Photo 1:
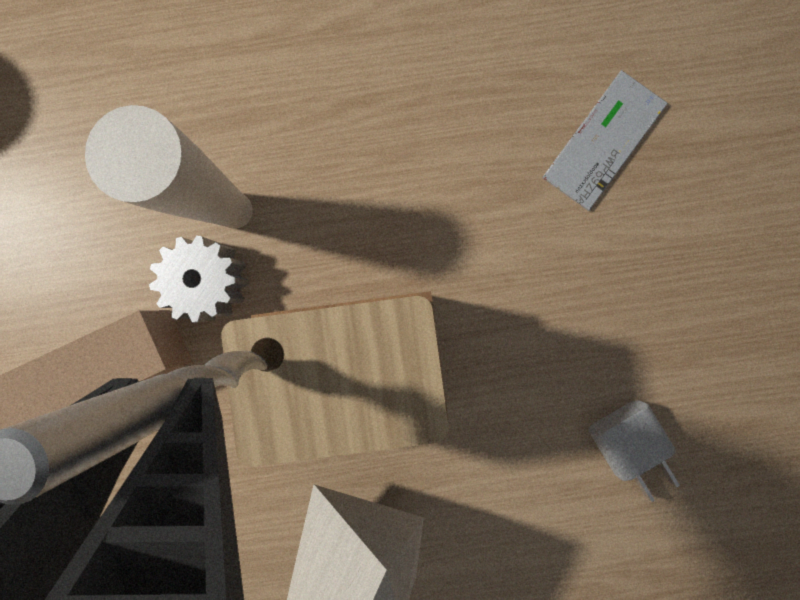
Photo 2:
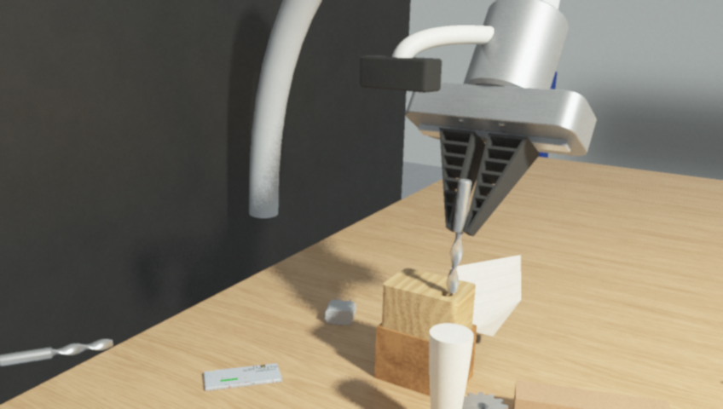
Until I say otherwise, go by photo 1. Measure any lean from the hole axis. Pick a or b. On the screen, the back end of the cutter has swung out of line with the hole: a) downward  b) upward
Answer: a
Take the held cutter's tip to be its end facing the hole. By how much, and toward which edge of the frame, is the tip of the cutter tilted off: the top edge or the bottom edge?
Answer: 2° toward the top edge
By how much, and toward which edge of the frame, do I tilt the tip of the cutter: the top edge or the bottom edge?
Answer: 2° toward the bottom edge
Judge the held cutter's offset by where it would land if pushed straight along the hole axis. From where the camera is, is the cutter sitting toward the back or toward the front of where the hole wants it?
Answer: back
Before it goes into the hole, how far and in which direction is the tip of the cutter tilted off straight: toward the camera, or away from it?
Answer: 2° toward the camera
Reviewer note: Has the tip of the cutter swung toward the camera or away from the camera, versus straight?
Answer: The tip has swung 2° toward the camera.
